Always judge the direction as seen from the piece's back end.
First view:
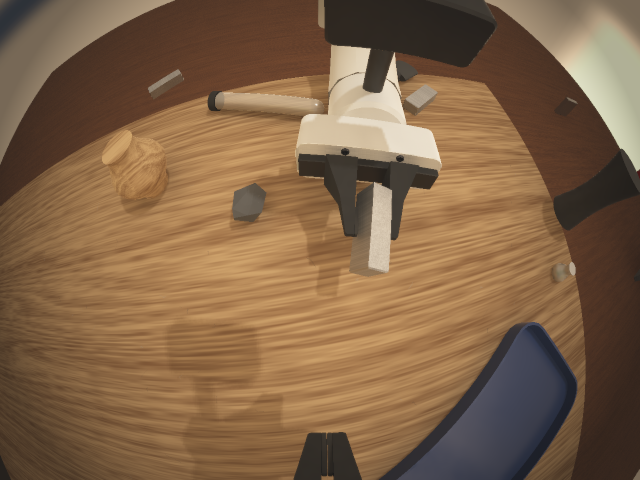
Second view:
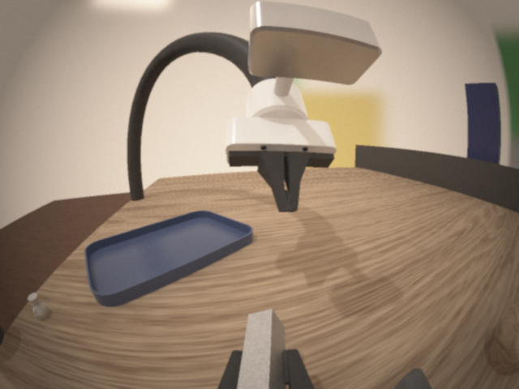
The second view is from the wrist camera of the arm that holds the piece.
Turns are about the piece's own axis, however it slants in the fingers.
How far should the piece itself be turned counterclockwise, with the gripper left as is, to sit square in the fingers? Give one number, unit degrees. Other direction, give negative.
-24
